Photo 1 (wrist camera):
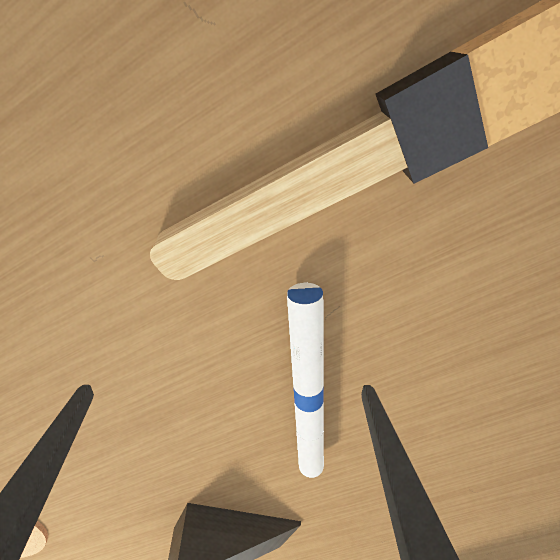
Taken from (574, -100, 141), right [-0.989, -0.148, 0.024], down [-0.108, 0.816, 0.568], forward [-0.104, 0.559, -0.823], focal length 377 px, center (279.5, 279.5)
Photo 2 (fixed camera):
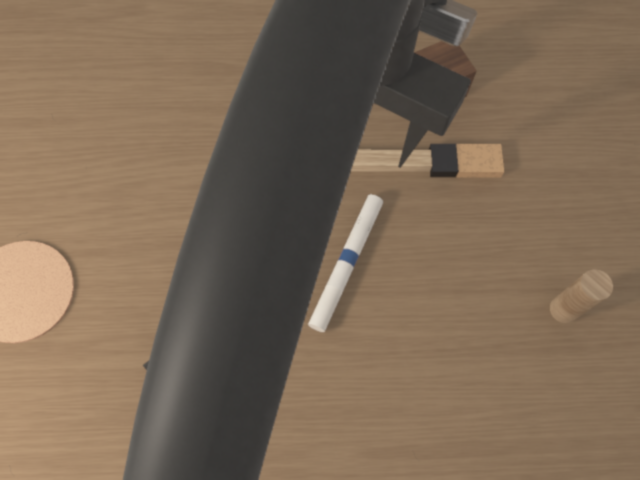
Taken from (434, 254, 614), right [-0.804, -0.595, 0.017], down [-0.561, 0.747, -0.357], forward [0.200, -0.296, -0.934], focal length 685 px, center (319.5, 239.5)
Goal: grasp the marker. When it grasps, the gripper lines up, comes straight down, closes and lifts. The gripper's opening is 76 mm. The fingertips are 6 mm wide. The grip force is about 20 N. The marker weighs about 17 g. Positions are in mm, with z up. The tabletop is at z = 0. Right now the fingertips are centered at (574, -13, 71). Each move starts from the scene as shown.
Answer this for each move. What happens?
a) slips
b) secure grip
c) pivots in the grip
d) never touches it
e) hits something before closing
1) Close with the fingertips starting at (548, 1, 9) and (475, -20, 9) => e
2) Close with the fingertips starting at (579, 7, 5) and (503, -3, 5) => b
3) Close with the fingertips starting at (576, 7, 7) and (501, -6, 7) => b
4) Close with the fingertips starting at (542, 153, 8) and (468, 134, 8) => d
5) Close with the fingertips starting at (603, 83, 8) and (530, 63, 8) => e
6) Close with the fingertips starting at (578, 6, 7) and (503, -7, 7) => b
